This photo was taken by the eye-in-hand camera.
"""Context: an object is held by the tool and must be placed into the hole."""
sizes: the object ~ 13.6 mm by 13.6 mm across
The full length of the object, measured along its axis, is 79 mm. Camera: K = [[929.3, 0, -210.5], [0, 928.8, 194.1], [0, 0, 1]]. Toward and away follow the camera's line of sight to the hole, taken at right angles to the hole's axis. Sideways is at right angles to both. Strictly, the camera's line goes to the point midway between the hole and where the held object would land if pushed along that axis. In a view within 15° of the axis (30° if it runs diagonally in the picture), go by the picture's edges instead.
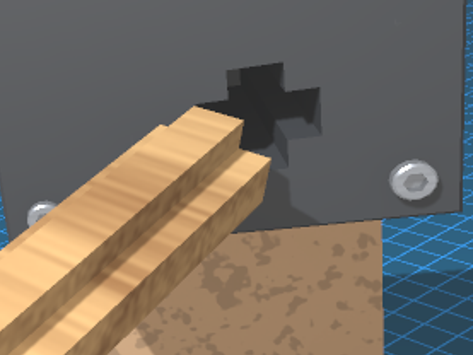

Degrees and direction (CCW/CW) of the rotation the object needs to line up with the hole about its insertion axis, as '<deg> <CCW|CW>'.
13 CCW
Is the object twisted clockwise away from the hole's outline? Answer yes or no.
Yes
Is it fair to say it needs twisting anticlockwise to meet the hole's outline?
Yes
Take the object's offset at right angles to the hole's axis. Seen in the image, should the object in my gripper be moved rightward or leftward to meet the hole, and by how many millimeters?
Rightward, 6.5 mm
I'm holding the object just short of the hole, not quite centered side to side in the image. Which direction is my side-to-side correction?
Rightward.
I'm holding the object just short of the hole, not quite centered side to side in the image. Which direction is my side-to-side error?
Leftward.
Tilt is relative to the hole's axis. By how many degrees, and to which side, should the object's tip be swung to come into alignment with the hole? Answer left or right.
33 degrees, left
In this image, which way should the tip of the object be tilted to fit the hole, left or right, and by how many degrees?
Left, 33 degrees
